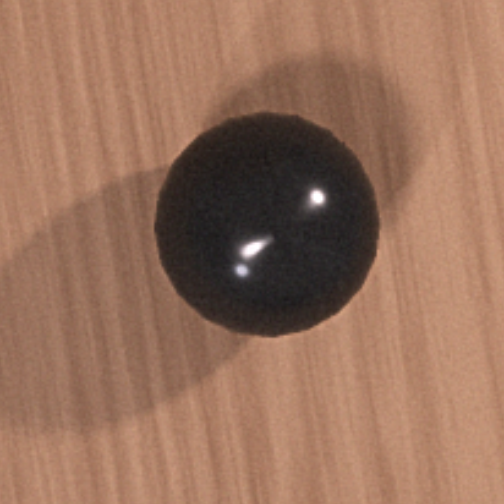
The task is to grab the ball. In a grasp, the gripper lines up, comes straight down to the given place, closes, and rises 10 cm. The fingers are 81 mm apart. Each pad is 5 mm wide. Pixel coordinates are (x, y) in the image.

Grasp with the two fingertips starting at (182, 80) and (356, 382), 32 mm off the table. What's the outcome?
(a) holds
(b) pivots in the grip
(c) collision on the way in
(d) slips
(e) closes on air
a
